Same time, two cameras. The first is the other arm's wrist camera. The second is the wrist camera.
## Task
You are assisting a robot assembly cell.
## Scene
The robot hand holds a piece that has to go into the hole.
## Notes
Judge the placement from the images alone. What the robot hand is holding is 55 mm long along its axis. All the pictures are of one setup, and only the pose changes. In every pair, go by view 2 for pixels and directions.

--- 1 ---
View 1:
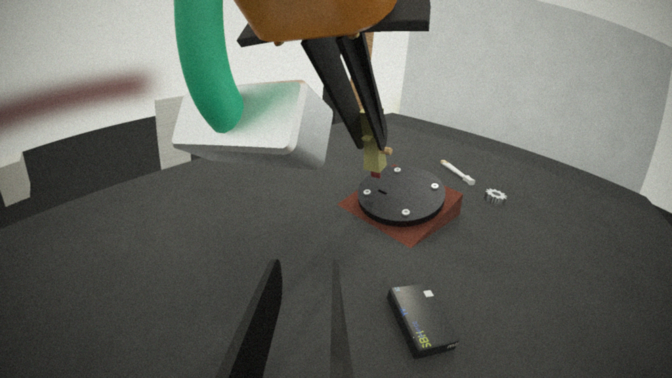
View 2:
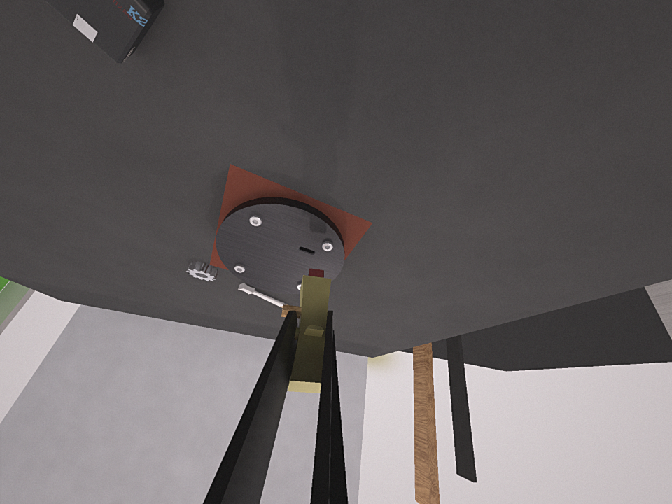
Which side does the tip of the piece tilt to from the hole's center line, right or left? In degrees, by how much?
0 degrees
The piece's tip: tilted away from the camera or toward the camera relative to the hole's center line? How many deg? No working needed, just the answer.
2 degrees toward
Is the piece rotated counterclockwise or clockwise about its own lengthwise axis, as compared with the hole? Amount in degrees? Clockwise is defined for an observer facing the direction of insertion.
14 degrees counterclockwise

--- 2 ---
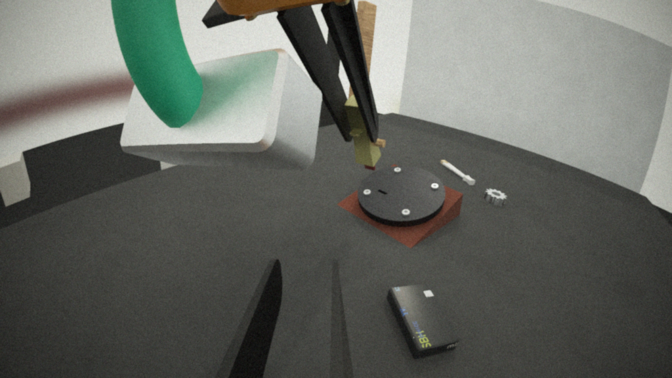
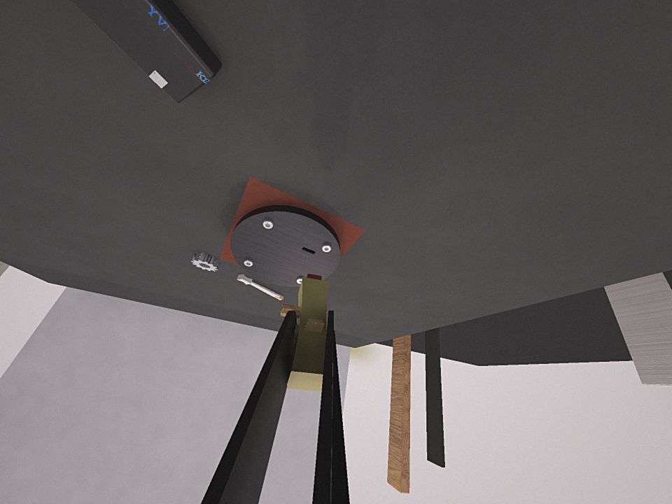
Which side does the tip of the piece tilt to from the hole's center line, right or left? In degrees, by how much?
1 degree left
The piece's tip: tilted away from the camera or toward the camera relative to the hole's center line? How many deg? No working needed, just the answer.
9 degrees away

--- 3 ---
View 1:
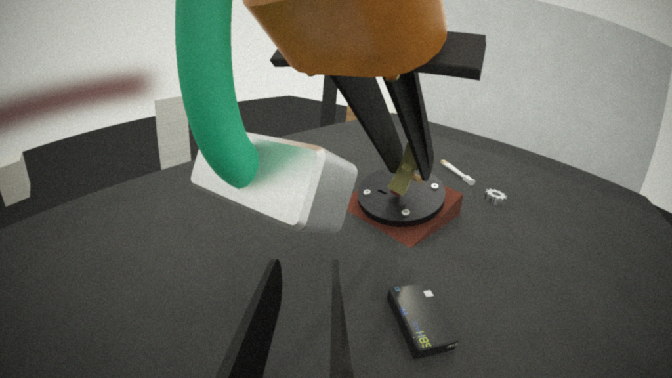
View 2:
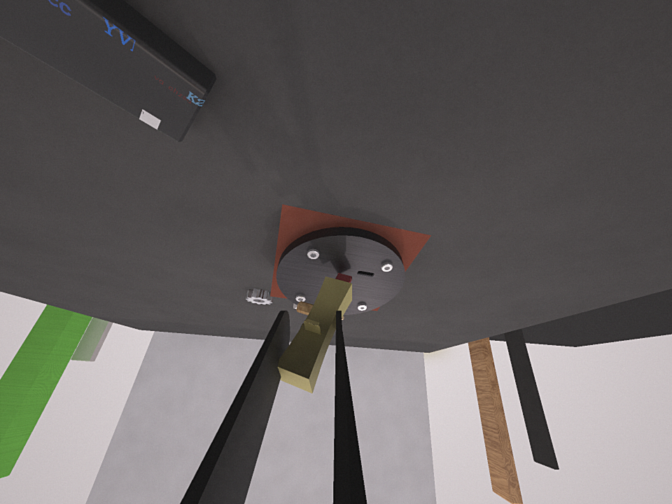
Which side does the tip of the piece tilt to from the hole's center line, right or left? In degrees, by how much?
21 degrees right
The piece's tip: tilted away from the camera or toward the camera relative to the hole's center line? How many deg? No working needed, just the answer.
7 degrees away
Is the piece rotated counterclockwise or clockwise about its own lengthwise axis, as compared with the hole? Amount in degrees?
18 degrees counterclockwise

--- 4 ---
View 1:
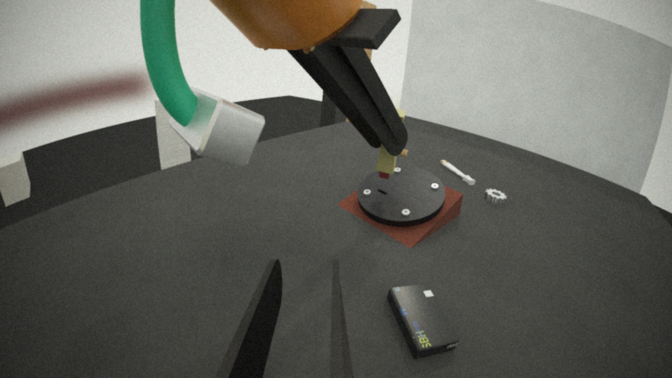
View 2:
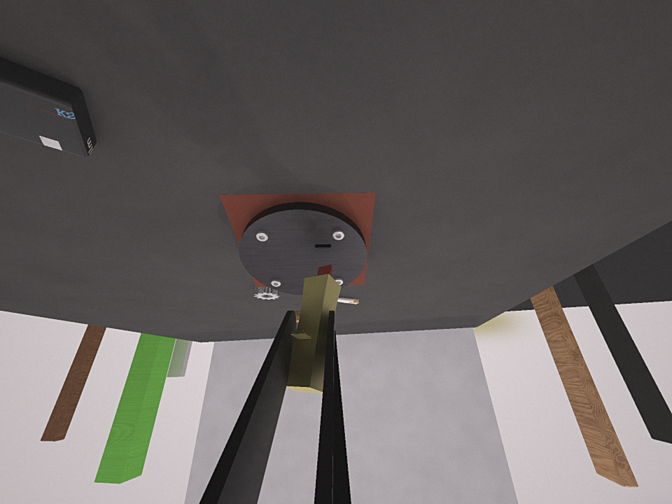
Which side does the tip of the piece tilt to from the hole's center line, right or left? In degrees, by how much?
8 degrees right
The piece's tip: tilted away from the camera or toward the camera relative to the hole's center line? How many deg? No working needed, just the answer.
8 degrees toward
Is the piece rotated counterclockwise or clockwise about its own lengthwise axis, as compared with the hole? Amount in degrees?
28 degrees counterclockwise

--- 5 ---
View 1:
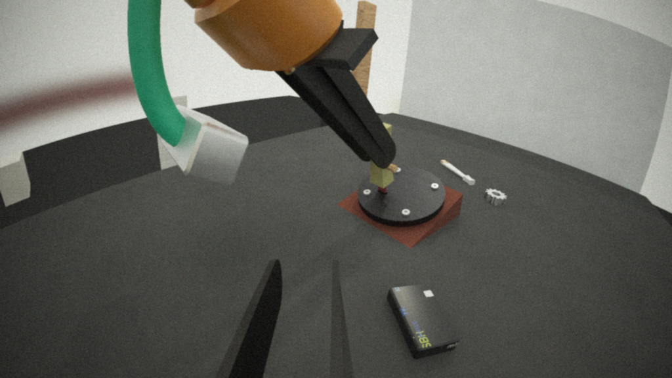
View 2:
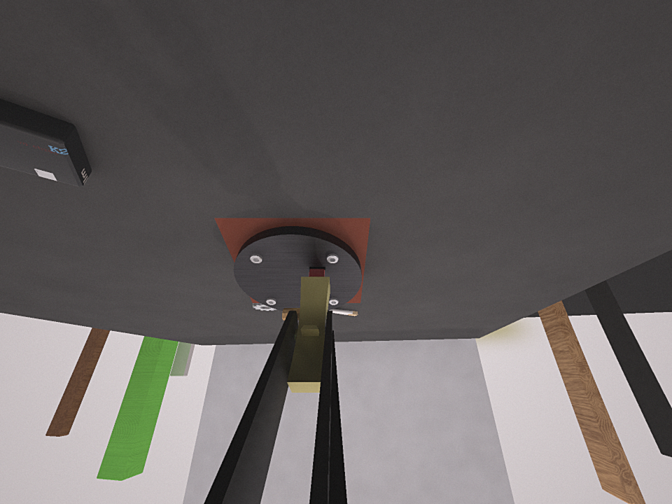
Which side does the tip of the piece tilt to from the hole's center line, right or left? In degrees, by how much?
0 degrees
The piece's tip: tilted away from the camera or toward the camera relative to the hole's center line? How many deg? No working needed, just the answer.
0 degrees
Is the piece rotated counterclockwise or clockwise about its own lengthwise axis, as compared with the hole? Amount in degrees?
0 degrees
